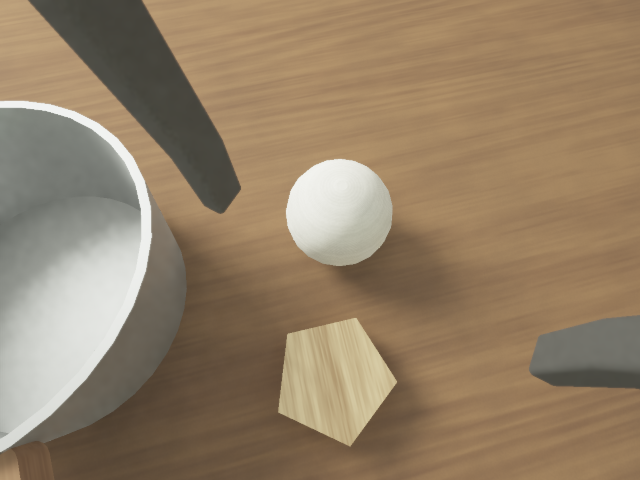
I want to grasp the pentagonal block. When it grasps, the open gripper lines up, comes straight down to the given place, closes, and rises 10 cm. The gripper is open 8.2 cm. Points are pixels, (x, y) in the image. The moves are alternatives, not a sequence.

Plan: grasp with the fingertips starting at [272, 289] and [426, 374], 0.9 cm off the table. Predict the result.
It slips out as the fingers close.

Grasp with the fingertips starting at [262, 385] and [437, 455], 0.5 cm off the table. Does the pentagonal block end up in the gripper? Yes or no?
Yes

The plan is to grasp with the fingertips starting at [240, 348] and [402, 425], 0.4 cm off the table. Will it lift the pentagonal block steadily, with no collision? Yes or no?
Yes

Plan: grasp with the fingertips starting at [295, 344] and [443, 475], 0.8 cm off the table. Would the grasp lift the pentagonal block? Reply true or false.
false

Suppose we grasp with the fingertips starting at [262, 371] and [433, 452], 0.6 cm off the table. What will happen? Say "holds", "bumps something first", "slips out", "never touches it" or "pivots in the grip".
holds

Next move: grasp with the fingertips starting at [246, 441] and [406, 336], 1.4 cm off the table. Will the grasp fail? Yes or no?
No

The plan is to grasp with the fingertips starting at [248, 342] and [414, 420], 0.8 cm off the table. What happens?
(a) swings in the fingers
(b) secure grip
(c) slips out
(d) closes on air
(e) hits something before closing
b

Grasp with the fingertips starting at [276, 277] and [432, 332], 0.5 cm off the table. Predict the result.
The fingers miss it, and close on air.

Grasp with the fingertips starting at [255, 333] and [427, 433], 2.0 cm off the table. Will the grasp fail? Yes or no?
Yes
